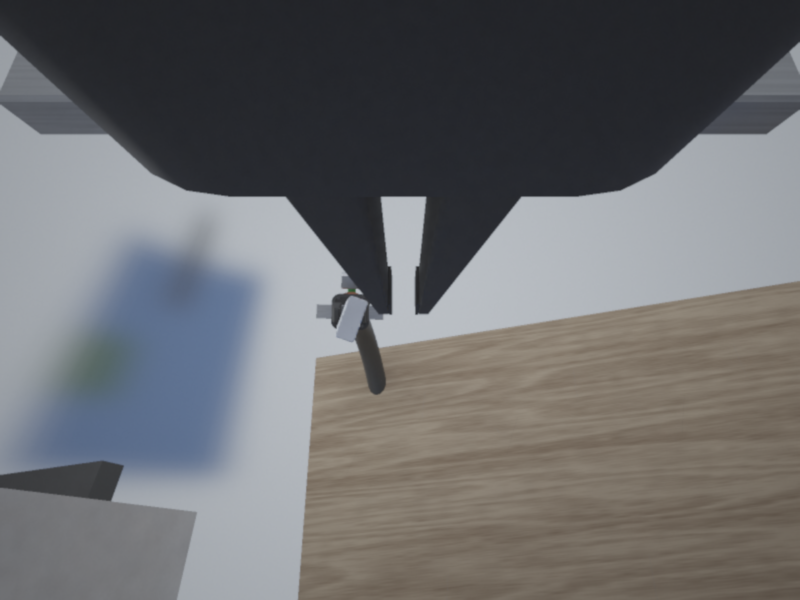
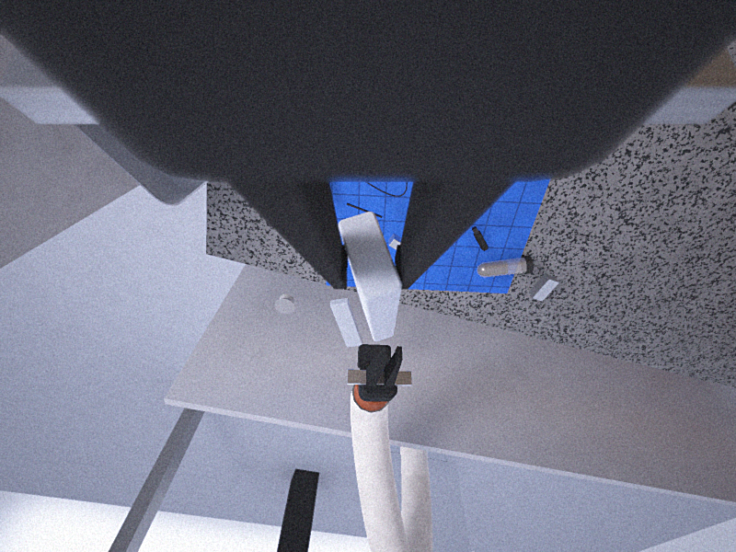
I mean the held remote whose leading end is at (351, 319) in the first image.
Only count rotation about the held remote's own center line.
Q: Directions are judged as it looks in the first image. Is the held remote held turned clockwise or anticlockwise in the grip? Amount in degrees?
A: 18 deg clockwise
